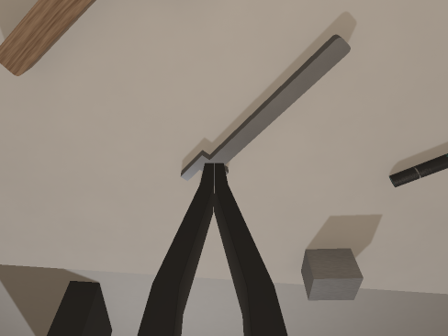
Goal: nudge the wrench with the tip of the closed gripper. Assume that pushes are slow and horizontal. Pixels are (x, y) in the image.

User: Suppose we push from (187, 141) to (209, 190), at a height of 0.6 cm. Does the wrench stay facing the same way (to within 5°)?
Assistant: No
